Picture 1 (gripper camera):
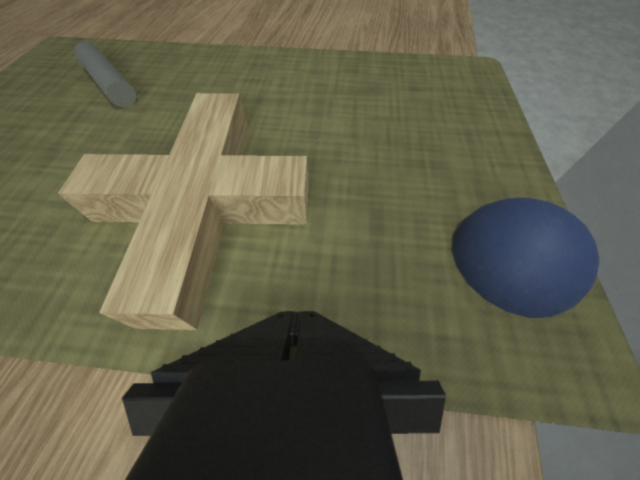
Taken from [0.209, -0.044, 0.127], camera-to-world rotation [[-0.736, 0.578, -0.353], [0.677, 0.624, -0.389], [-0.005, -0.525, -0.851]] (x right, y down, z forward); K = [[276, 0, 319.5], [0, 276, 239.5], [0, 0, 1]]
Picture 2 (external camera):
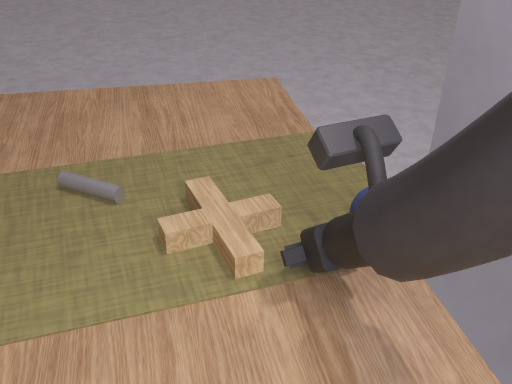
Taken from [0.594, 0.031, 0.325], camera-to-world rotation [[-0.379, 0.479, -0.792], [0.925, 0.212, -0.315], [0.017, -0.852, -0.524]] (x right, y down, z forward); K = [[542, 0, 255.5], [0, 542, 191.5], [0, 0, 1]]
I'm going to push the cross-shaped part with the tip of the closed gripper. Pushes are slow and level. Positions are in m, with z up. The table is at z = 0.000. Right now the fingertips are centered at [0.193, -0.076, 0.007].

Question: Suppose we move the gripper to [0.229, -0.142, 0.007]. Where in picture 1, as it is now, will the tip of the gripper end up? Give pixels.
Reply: [154, 267]

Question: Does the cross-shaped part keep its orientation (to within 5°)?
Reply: No

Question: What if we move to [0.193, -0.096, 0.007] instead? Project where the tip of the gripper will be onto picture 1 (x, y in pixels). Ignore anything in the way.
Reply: [270, 285]

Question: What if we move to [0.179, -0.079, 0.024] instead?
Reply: [316, 276]

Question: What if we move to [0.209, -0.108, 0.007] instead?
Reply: [227, 290]

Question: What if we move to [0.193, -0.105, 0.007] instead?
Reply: [259, 273]
